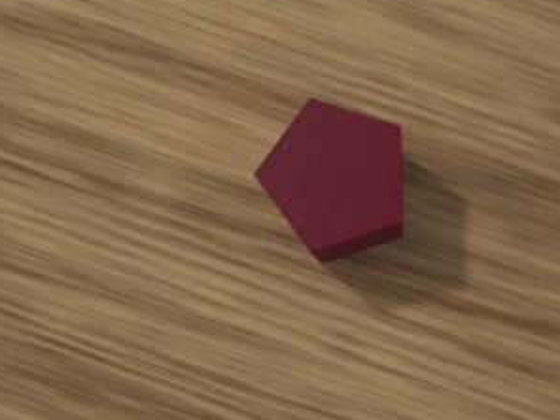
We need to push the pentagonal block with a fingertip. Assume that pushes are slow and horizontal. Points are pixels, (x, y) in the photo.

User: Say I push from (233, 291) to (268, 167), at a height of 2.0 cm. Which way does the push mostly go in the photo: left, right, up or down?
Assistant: up

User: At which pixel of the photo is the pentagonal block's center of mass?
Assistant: (339, 185)

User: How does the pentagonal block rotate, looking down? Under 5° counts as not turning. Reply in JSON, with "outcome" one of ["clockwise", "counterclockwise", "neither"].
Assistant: {"outcome": "clockwise"}
